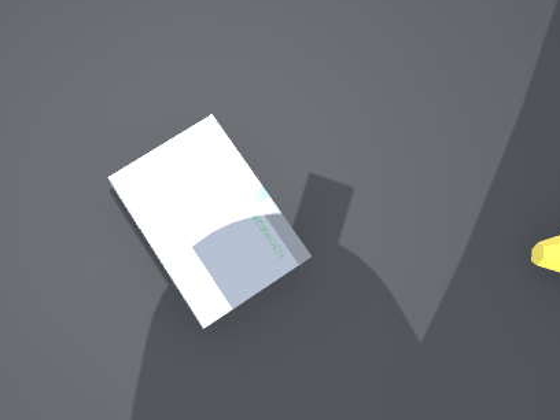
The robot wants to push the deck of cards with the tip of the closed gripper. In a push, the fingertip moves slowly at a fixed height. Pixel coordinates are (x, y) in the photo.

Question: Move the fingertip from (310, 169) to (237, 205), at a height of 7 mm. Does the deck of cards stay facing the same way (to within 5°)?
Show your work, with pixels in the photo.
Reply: In the photo, it goes mostly left.
The center of mass is at (207, 219).
The push's line passes through the center of mass.
Pushing left, through the center of mass, slides it with almost no turn.
Answer: Yes
